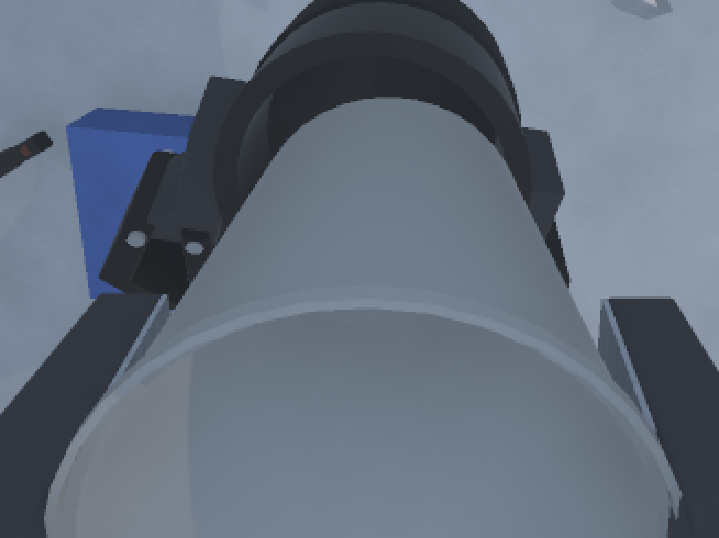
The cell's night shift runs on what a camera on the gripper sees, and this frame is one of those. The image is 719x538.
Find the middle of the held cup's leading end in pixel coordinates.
[388, 220]

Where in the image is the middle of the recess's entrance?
[371, 185]

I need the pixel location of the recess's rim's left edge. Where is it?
[237, 164]

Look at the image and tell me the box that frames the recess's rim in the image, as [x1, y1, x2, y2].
[237, 55, 507, 302]

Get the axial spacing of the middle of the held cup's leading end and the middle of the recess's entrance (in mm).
12 mm

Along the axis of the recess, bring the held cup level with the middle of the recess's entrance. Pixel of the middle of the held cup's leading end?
[392, 192]

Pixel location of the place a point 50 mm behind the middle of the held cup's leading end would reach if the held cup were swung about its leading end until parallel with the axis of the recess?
[364, 424]

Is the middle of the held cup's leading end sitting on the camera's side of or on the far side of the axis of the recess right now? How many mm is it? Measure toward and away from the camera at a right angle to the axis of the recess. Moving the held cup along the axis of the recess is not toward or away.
far side, 1 mm

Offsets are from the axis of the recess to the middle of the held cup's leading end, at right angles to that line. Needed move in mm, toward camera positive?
1 mm

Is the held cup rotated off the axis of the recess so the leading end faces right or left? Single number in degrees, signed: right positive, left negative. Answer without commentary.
-2

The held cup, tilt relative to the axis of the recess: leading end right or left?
left

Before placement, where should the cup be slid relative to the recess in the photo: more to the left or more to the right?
It should be slid more to the left.
